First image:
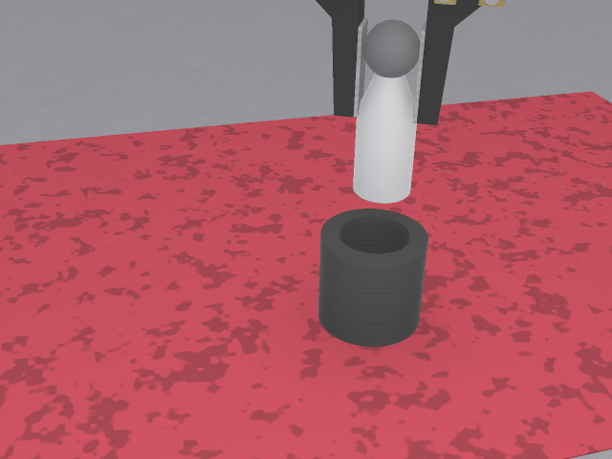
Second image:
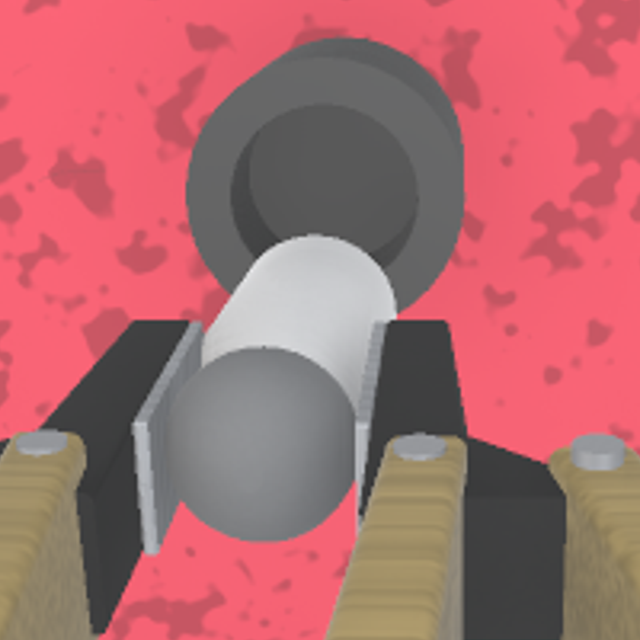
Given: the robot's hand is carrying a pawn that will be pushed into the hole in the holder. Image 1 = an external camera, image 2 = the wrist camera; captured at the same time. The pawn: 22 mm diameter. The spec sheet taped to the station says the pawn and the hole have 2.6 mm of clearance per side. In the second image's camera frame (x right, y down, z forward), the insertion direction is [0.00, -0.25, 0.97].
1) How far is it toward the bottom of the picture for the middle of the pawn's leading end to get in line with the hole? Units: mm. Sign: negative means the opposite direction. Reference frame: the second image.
-13.8
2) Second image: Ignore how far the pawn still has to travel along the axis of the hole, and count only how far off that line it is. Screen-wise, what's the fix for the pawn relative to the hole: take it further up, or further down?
Take it further up on the screen.
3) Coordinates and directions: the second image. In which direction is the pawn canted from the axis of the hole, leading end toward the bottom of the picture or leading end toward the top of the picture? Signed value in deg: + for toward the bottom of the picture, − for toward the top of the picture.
2
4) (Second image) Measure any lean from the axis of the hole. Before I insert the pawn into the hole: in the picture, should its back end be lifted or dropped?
Dropped
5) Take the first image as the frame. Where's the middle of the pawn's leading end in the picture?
(381, 189)
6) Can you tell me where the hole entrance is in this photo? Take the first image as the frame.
(374, 234)
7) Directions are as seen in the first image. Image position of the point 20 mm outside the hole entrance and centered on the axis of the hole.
(377, 187)
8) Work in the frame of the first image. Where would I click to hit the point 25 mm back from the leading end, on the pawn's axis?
(385, 130)
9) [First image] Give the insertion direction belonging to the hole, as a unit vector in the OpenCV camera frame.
[-0.02, 0.86, 0.51]
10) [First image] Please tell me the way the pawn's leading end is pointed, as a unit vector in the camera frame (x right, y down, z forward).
[-0.01, 0.84, 0.53]
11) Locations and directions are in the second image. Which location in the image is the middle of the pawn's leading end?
(316, 313)
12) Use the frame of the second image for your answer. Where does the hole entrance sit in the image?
(323, 198)
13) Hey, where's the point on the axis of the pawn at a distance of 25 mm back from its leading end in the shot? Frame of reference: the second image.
(296, 362)
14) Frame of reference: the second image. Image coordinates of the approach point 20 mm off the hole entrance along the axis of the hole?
(309, 227)
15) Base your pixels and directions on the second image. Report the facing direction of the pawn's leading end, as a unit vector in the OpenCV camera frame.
[0.00, -0.22, 0.98]
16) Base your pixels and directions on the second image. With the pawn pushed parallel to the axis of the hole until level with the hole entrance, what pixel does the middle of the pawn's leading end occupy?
(324, 290)
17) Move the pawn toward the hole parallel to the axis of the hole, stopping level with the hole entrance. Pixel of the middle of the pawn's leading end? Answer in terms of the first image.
(379, 217)
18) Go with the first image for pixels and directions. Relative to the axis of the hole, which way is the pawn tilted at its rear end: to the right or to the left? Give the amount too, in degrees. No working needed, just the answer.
0°
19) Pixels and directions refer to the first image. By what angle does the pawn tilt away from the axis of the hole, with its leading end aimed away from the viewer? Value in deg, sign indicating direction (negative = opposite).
2
